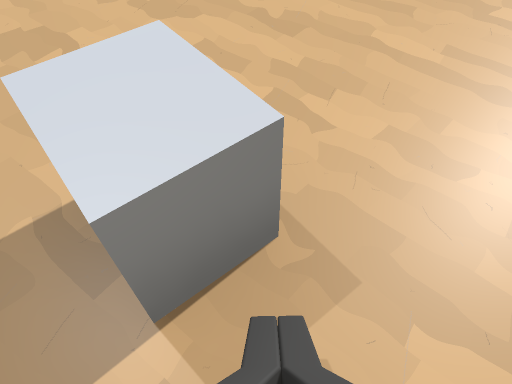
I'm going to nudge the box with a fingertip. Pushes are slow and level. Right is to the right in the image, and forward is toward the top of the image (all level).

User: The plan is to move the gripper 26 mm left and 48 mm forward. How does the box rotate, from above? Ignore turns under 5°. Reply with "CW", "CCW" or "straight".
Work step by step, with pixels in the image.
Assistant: The push goes from [277, 336] to [205, 209].
In the image, it goes mostly up.
The center of mass is at [156, 166]. Projected to the push's height, it's at [166, 196].
The push's line passes right of the center of mass.
Pushing up, right of the center of mass, turns it counterclockwise.
Answer: CCW

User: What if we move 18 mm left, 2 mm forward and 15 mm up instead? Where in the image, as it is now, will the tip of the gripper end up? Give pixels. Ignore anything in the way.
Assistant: [213, 310]

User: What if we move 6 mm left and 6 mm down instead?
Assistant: [257, 342]

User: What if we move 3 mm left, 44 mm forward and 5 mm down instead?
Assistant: [265, 224]

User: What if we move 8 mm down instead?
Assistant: [276, 344]
